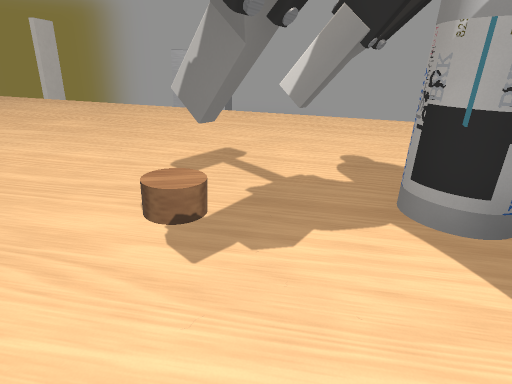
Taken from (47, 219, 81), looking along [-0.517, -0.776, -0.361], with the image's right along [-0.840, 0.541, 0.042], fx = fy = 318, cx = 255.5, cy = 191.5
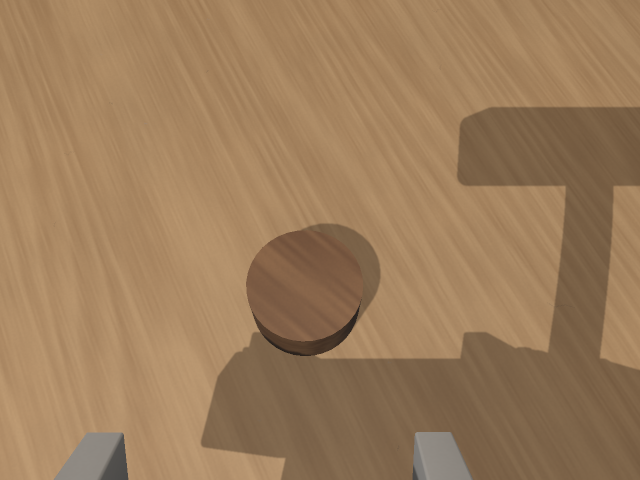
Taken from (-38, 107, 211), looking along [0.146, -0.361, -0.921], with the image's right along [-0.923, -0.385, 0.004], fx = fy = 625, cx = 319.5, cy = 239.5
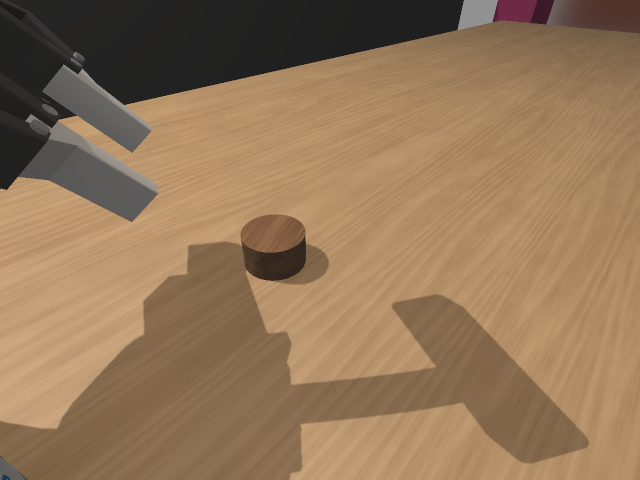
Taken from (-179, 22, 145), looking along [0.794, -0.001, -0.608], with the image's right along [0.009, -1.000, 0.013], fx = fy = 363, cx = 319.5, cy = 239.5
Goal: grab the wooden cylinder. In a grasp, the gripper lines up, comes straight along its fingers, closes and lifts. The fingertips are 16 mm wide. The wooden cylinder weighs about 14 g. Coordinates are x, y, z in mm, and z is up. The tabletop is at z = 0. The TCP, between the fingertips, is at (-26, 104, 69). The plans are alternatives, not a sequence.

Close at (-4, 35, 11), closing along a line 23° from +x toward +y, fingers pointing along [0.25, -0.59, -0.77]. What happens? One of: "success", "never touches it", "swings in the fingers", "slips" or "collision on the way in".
success

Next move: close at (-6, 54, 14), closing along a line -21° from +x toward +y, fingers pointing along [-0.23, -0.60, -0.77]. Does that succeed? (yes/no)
yes

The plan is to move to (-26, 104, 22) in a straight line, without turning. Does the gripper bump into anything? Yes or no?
No
